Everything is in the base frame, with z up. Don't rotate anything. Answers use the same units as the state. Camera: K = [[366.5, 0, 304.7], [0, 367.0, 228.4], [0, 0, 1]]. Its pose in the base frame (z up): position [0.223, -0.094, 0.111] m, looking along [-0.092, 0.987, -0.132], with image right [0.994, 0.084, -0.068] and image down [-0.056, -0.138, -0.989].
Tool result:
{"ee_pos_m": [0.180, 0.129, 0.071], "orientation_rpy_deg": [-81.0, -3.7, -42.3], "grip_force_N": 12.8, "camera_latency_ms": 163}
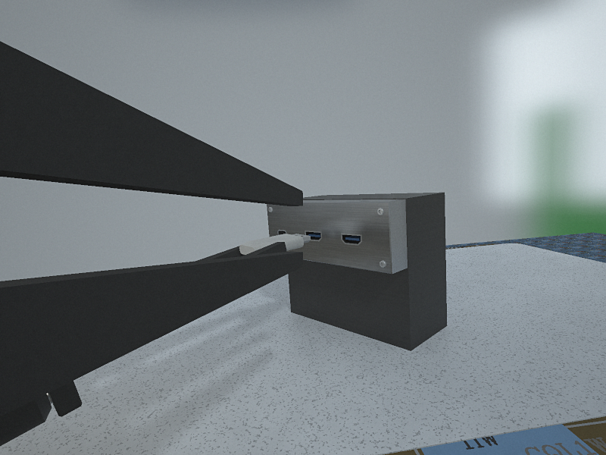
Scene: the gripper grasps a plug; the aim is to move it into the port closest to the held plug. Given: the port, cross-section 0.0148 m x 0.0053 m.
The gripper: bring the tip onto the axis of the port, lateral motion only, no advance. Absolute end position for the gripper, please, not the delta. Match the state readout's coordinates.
[0.180, 0.129, 0.071]
